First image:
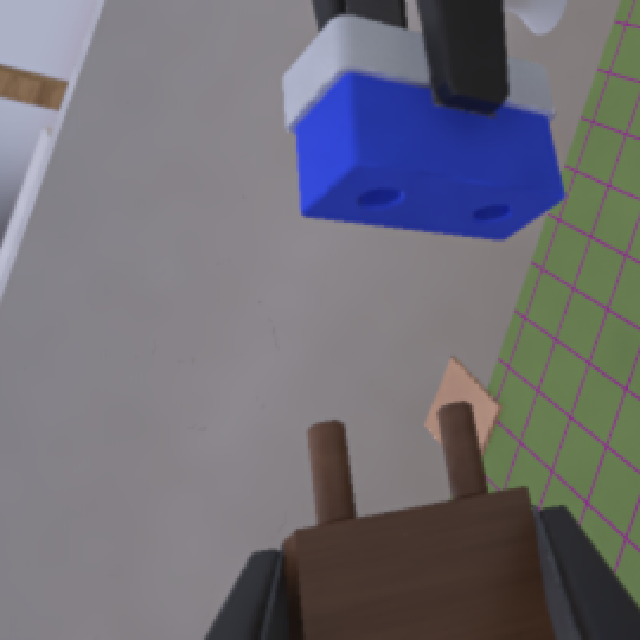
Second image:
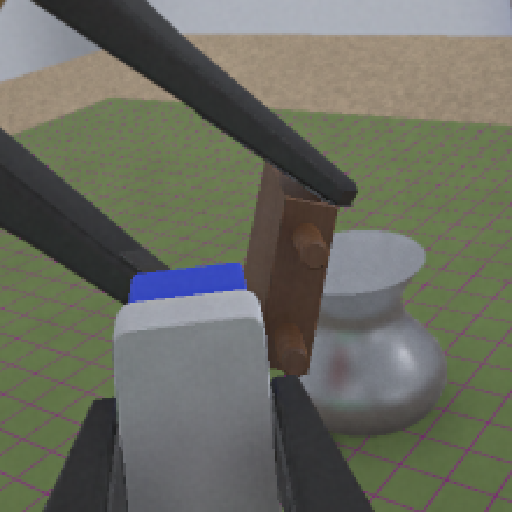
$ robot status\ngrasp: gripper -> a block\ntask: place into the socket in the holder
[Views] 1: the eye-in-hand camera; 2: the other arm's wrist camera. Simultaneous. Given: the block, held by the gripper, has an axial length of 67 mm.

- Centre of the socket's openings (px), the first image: (438, 207)
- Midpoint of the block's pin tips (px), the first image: (391, 414)
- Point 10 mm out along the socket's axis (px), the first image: (447, 265)
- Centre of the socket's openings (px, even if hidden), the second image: (197, 384)
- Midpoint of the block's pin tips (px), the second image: (305, 309)
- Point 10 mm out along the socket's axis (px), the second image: (196, 357)
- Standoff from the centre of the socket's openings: 26.6 mm
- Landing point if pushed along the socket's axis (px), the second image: (325, 372)
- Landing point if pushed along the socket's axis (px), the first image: (375, 260)

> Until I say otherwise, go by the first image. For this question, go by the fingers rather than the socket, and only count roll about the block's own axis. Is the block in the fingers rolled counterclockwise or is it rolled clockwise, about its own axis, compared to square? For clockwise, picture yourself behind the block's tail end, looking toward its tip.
Clockwise

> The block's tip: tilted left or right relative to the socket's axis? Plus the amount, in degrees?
Left, 2.6 degrees

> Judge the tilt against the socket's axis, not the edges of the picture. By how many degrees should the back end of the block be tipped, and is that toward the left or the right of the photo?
2.6°, toward the left.

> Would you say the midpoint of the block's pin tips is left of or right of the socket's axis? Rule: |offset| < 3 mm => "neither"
Left

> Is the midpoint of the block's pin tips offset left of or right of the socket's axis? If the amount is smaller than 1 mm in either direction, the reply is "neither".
Left

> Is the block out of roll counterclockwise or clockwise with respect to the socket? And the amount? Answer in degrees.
Counterclockwise, 16.3 degrees

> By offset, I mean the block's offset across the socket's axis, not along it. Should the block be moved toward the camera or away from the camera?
toward the camera

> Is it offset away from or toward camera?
Away
